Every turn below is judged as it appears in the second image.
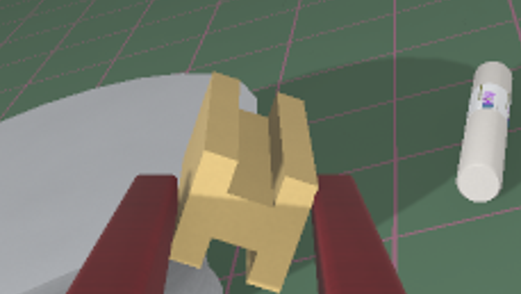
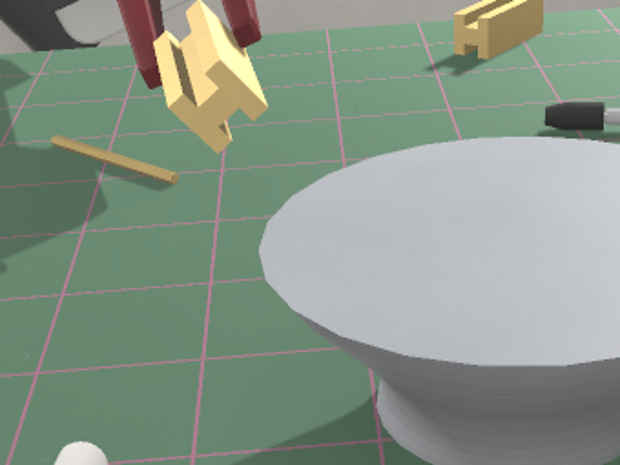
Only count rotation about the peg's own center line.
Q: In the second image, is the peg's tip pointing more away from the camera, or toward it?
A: Toward
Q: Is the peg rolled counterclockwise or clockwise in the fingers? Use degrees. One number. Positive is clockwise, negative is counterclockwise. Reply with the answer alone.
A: -18.8
